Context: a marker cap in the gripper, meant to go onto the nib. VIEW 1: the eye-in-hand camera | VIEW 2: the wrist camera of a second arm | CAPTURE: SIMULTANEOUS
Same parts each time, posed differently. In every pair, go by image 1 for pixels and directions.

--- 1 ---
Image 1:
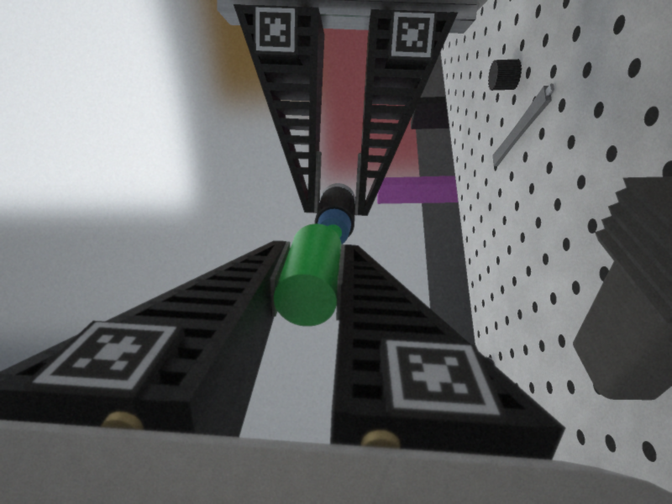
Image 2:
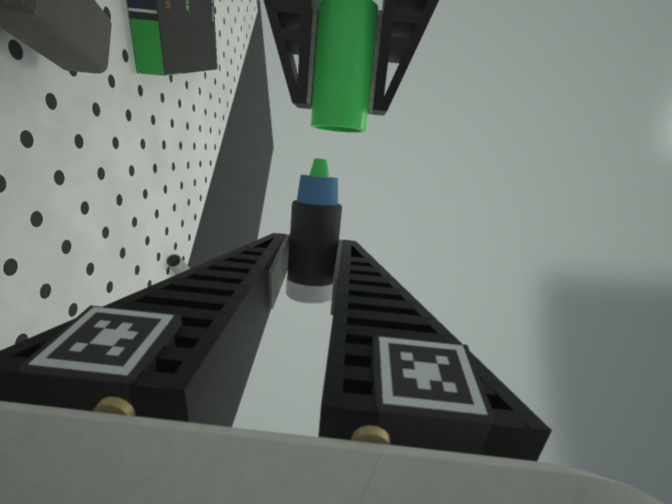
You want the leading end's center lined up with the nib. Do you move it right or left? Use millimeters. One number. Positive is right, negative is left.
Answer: +5.1
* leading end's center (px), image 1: (317, 245)
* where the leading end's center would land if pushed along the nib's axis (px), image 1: (319, 235)
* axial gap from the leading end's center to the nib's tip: 9.7 mm

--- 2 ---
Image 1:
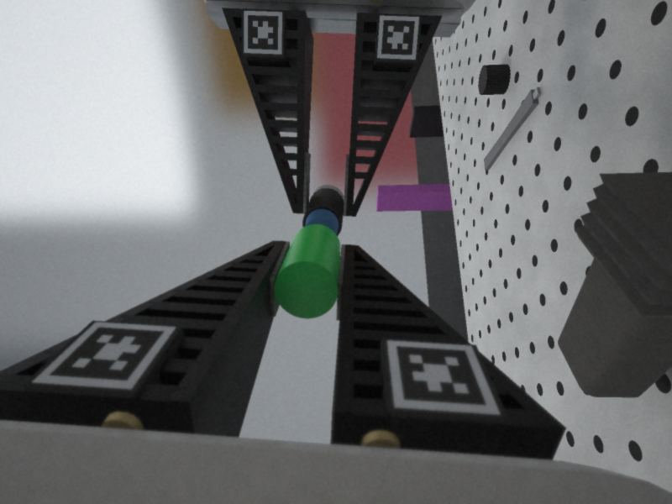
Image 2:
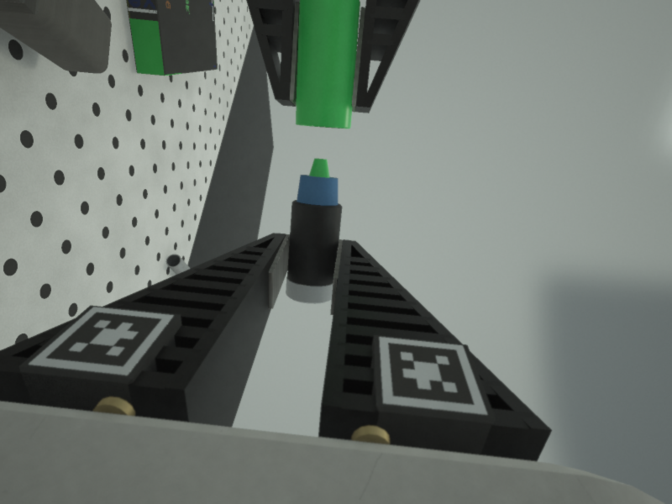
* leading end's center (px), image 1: (316, 247)
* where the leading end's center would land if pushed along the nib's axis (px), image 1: (318, 236)
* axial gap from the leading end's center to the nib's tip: 10.1 mm

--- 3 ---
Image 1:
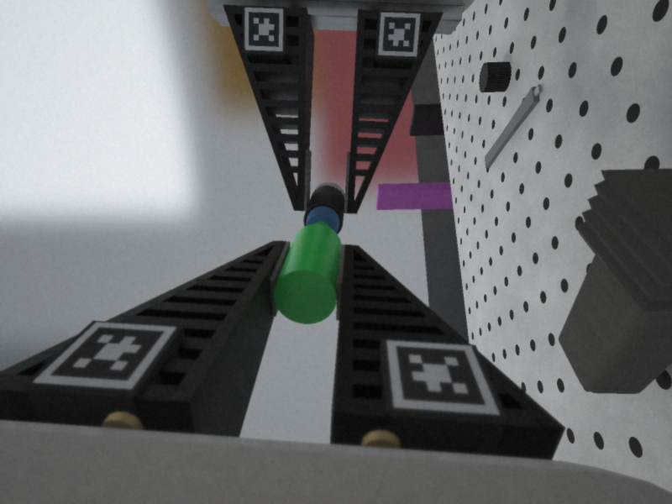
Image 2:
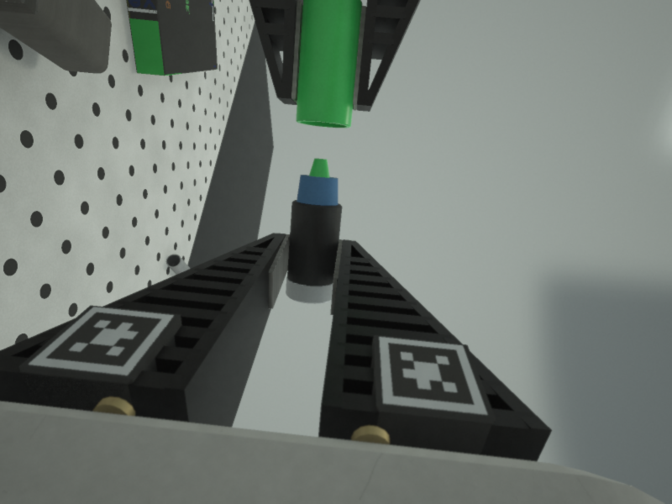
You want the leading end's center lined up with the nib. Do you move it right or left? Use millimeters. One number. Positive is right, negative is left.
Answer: 0.0
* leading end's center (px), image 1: (317, 246)
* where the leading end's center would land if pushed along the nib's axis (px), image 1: (320, 235)
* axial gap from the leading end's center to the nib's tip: 10.8 mm

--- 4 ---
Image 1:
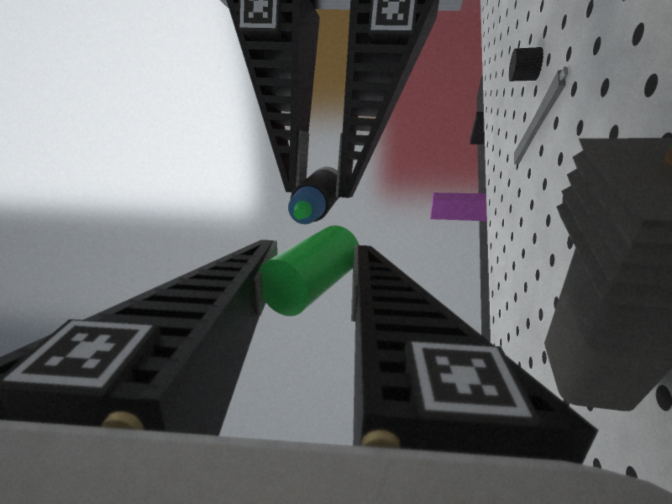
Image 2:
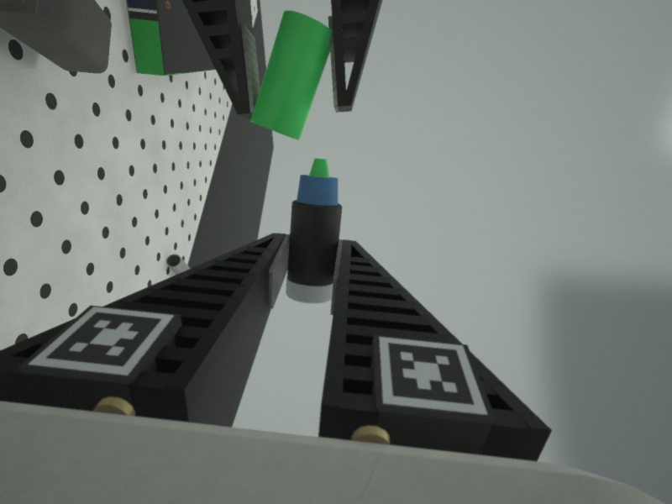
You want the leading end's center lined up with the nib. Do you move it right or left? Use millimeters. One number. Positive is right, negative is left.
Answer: -17.1
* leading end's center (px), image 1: (338, 248)
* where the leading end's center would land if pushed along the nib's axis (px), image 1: (342, 240)
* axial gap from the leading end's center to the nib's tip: 8.0 mm
